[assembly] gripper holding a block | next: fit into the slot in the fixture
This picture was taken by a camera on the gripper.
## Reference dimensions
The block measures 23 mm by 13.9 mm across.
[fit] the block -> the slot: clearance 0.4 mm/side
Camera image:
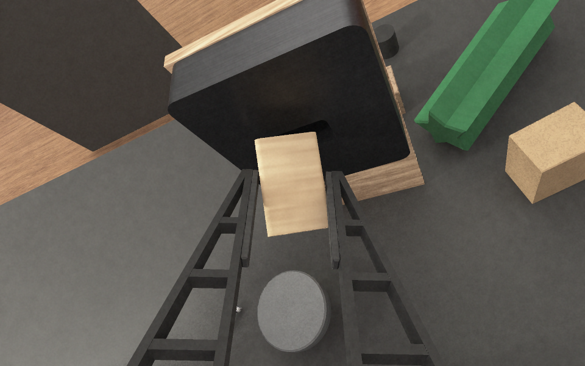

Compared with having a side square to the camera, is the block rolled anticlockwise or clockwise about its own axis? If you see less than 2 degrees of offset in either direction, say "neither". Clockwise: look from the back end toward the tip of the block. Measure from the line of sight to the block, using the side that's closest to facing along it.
clockwise

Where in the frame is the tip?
(284, 140)

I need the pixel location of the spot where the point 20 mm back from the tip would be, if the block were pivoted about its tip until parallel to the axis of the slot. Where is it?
(288, 186)

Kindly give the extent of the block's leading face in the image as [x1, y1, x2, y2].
[254, 131, 316, 148]

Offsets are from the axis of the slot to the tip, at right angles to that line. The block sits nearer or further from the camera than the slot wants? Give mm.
Nearer, 7.9 mm.

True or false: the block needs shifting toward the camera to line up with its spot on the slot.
False

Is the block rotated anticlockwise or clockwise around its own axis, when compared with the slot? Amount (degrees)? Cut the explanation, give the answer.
27 degrees clockwise

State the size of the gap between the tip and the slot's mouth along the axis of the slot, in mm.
5.9

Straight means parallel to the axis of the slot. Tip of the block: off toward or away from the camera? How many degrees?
Toward, 20°

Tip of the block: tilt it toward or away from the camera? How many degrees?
Away, 20°

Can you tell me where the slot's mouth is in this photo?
(304, 137)

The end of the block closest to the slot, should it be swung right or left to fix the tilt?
It should be swung right.

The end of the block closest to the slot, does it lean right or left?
It leans left.

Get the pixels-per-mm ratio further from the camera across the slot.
1.4

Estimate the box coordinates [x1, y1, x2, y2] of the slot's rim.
[270, 118, 337, 154]
